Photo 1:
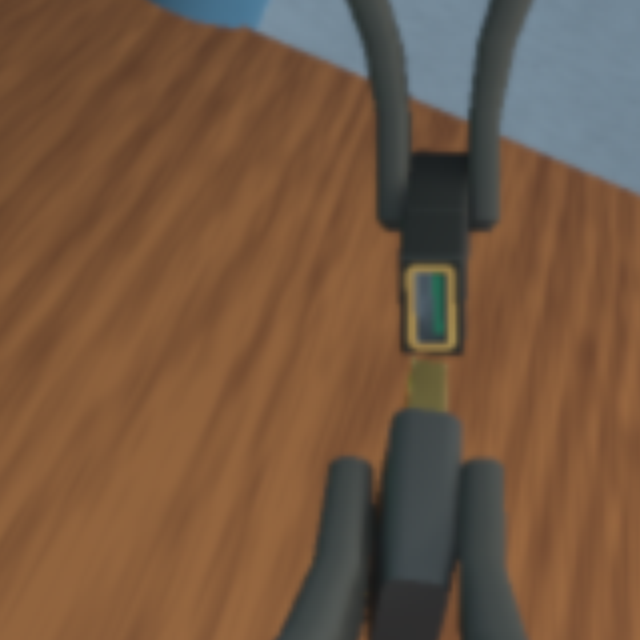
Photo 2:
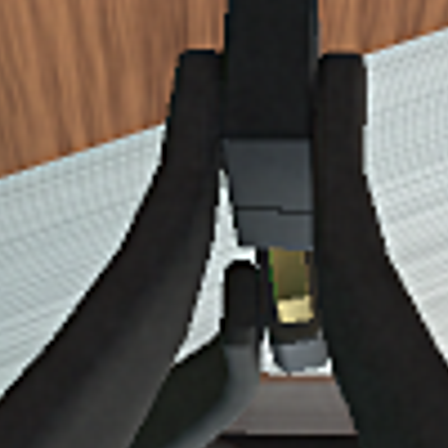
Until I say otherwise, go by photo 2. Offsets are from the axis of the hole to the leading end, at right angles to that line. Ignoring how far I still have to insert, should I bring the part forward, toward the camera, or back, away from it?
I should bring it back.

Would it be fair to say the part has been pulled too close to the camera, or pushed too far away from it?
pulled

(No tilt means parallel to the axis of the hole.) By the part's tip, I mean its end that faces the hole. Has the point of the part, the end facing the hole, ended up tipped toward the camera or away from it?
Toward the camera
